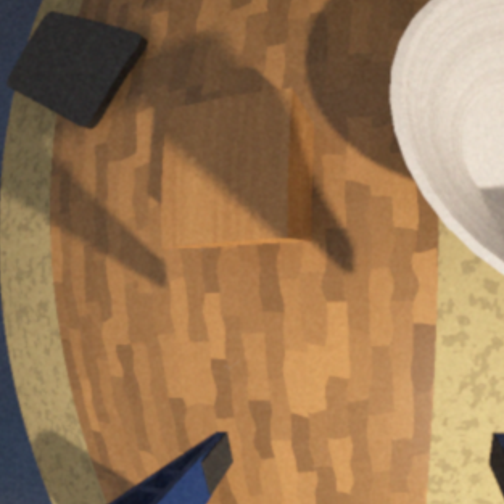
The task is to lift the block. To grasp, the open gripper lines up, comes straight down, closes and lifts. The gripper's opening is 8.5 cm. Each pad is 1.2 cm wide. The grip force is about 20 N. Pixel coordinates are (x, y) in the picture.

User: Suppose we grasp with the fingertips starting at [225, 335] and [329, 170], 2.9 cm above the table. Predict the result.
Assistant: A finger catches its edge, and pushes it aside.
